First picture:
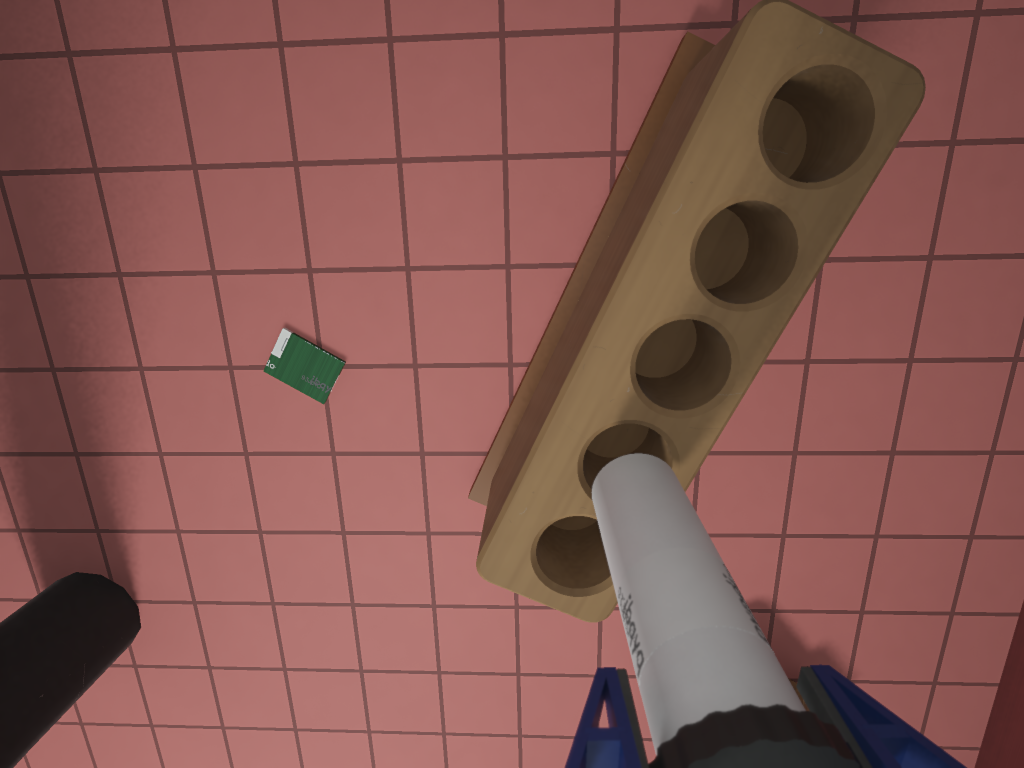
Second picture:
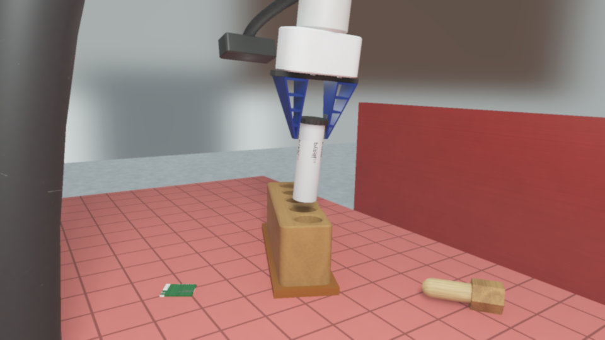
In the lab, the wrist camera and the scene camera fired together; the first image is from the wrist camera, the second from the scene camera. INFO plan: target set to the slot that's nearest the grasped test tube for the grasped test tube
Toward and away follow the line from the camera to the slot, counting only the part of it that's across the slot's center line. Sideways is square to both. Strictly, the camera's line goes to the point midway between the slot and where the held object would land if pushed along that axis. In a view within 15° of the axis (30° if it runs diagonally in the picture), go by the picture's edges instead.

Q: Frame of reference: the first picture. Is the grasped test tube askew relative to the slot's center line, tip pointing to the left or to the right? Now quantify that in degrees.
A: 1° left
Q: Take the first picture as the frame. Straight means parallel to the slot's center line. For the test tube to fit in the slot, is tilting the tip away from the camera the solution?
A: Yes
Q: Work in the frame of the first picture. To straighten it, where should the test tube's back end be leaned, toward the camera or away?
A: It should be leaned toward the camera.
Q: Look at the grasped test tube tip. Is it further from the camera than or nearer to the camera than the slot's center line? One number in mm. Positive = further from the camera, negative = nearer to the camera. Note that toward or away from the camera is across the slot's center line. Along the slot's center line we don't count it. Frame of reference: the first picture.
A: 2.6
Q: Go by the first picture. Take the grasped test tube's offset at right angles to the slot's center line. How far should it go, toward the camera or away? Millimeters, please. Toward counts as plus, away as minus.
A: +2.6 mm
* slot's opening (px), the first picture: (628, 467)
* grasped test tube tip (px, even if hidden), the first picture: (634, 489)
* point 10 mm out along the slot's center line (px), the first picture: (633, 481)
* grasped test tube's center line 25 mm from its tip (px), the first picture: (653, 539)
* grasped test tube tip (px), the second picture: (304, 199)
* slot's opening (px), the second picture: (302, 208)
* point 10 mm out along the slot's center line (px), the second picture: (303, 199)
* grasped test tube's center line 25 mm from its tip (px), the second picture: (306, 178)
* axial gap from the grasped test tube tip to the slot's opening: 10.8 mm
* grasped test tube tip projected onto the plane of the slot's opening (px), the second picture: (304, 208)
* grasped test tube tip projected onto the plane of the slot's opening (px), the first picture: (628, 474)
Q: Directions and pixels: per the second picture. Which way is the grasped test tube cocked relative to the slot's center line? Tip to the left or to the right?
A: left
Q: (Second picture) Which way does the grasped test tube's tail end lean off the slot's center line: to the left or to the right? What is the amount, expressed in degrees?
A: 5° right
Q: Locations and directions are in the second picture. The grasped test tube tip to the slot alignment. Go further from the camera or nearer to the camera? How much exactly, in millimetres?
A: 2.1 mm further
